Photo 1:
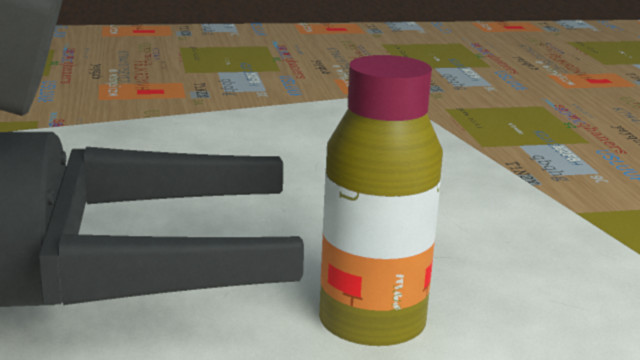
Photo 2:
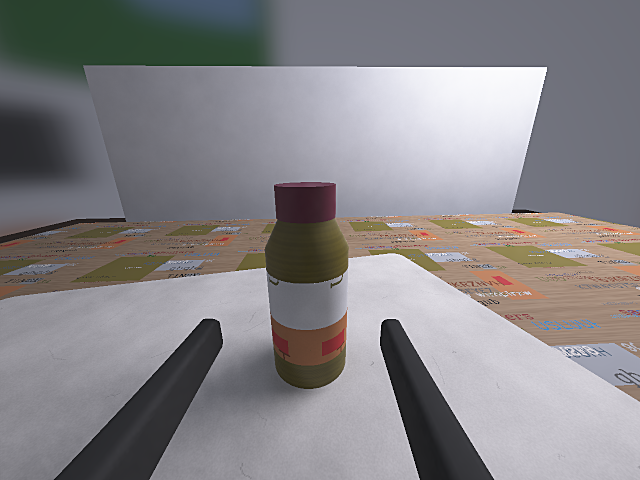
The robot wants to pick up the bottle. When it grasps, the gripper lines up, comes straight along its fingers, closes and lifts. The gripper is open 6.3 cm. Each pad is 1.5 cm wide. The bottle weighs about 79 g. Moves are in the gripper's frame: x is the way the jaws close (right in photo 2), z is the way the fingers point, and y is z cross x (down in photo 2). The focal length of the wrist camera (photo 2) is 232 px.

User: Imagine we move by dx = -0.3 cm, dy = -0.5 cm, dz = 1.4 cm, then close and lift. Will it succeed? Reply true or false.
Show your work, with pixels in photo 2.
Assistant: Open fingertips: [227, 301] and [367, 302]
Their height above the table: 4.8 cm
Way in: clear.
The fingers overlap it by 0.3 cm from their tips.
They only catch its edge, so the first finger pushes it aside.
Answer: false

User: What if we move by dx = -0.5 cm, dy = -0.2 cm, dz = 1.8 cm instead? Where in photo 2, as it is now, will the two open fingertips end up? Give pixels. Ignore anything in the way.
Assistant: [226, 302] and [361, 302]

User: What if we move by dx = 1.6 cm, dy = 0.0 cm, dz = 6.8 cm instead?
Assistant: [288, 263] and [381, 262]

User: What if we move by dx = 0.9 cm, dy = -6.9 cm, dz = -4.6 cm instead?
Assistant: [53, 112] and [599, 102]

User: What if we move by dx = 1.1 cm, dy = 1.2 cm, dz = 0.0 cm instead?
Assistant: [252, 356] and [406, 357]

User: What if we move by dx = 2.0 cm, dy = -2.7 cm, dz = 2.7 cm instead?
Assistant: [280, 245] and [414, 245]

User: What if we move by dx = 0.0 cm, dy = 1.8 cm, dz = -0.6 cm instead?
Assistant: [222, 382] and [381, 383]

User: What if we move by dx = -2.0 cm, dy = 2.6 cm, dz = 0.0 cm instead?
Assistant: [185, 381] and [329, 382]
